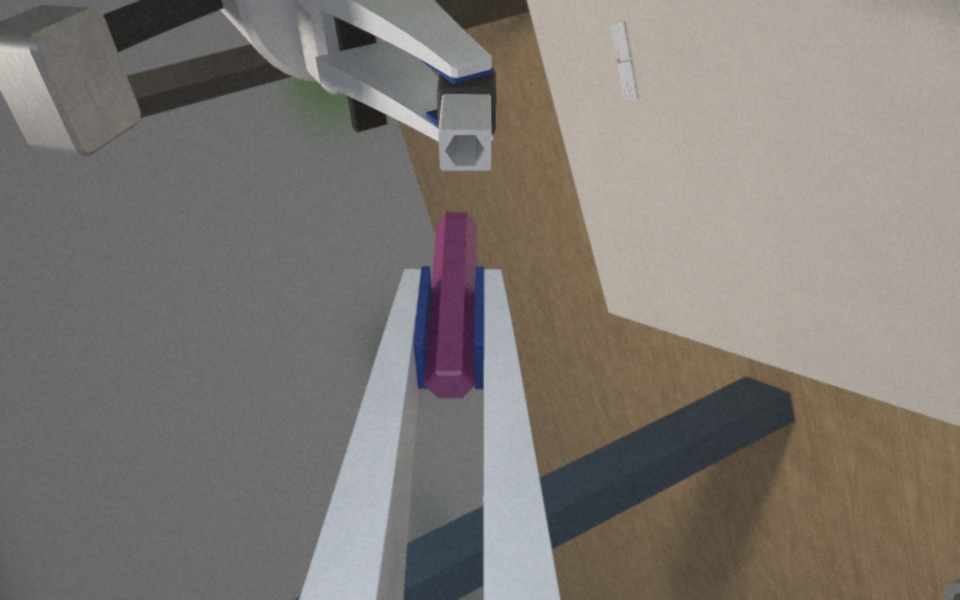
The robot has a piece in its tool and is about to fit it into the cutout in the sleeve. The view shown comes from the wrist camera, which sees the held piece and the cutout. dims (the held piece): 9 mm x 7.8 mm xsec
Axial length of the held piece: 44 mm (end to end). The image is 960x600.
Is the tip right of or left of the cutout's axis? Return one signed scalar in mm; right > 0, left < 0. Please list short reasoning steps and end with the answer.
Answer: Tip at [456, 224], cutout at [465, 150]
Gap along the axis ≈ 32.3 mm
Pushed straight in, it lands at [460, 146]
Its miss has a component of 4.5 px left
Scale that way ≈ 3.92 px/mm
Offset = 4.5 / 3.92 = 1.1 mm
Answer: -1.1
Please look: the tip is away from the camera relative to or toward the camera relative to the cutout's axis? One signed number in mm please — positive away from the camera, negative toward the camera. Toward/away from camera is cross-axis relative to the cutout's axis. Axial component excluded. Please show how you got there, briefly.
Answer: Tip at [456, 224], cutout at [465, 150]
Gap along the axis ≈ 32.3 mm
Pushed straight in, it lands at [460, 146]
Its miss has a component of 3.5 px toward the camera
Scale that way ≈ 3.44 px/mm
Offset = 3.5 / 3.44 = 1.0 mm
Answer: -1.0
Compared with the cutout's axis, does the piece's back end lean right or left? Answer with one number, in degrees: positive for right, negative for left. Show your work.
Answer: Tip at [456, 224]
30 mm back along its center line: [452, 326]
If it were straight, that would be at [451, 321]
The difference has a component of 0.6 px right
At about 5.33 px/mm, that's 0.6 / 5.33 = 0.1 mm
Its back end leans asin(0.1 / 30) = 0° that way
Answer: 0
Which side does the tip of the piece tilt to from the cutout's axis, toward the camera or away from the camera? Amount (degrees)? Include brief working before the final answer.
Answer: If it were straight, the piece would be seen about 37° from end-on
It's seen about 40° from end-on
Its back end leans 40 - 37 = 3° away from the camera, so its tip points toward the camera
Answer: toward, 3 degrees
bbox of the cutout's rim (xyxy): [445, 134, 484, 165]
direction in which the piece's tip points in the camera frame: [0.01, -0.72, 0.69]
